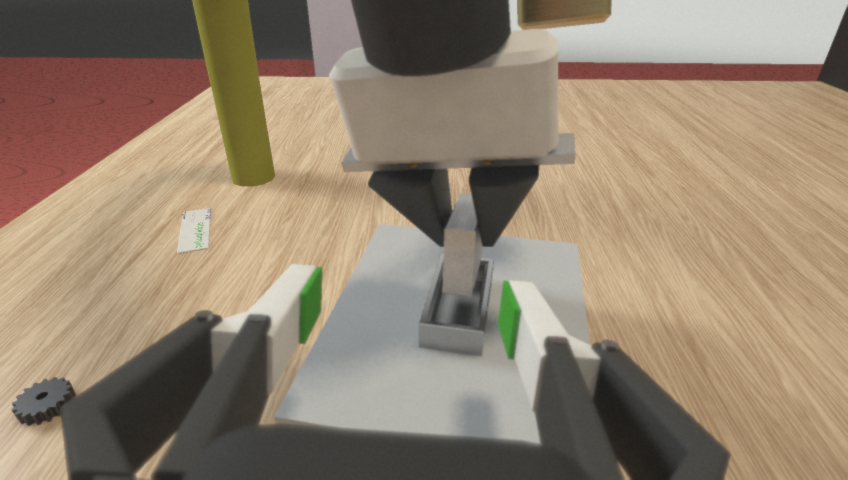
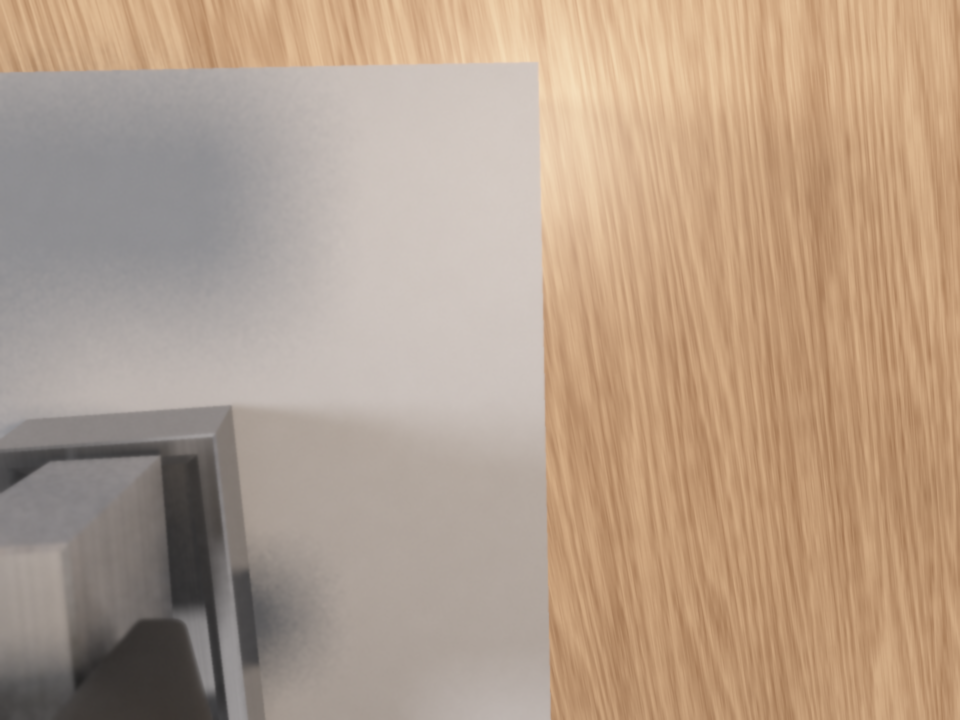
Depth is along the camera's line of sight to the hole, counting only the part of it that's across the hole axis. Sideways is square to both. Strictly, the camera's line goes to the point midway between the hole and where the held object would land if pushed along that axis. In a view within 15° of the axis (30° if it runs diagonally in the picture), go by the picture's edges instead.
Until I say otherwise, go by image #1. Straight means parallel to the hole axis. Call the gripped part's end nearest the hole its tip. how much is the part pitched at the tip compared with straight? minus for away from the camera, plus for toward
+5°

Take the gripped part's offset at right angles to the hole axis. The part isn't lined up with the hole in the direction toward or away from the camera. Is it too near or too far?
Too far

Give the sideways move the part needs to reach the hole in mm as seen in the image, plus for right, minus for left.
-1.7 mm

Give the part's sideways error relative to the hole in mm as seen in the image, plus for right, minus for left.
+1.7 mm
